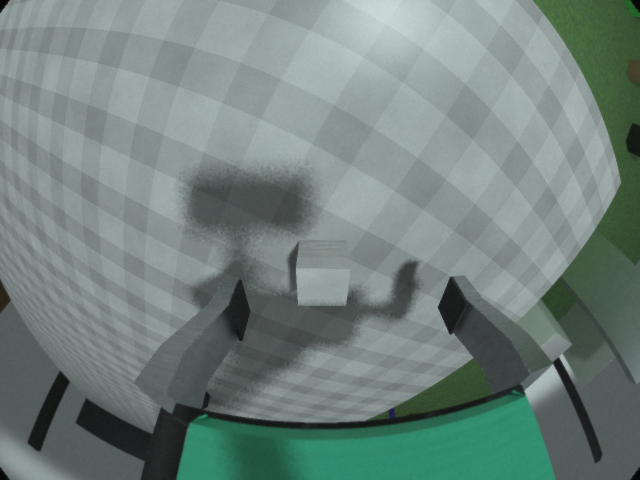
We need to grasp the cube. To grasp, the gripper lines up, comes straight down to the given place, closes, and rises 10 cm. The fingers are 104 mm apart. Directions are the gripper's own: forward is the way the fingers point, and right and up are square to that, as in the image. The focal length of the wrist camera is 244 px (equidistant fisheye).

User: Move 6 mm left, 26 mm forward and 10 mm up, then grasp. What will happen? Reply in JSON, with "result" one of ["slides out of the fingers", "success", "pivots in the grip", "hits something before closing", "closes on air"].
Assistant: {"result": "success"}
